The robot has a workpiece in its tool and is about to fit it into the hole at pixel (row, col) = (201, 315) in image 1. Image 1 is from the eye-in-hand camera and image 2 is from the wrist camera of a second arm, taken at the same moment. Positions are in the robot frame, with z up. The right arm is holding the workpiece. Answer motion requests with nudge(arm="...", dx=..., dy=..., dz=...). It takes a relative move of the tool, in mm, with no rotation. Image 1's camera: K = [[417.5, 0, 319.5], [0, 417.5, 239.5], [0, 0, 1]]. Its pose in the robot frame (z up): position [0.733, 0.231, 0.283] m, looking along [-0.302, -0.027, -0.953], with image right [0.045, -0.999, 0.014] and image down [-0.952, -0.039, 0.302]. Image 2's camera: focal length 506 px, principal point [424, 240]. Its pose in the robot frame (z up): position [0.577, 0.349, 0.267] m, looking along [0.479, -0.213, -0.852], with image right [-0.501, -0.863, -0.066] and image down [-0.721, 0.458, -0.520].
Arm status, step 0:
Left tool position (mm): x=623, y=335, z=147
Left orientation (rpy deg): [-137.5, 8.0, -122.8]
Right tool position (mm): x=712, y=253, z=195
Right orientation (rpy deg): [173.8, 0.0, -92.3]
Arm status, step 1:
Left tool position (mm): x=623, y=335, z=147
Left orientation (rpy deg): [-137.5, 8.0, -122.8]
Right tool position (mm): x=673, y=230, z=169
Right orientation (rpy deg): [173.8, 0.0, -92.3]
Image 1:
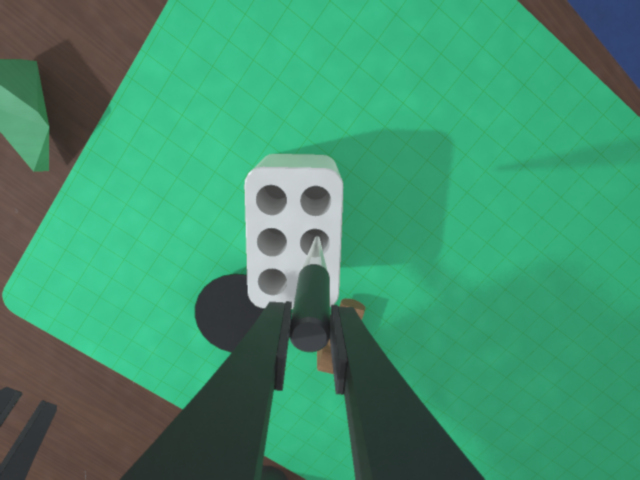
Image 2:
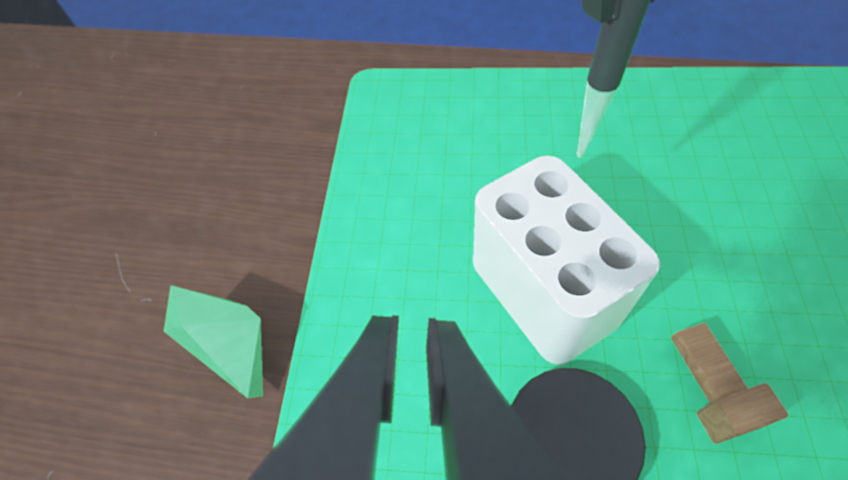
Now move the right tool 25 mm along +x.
nudge(arm="right", dx=25, dy=0, dz=0)

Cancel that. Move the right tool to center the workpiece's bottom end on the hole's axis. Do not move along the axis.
nudge(arm="right", dx=11, dy=1, dz=0)
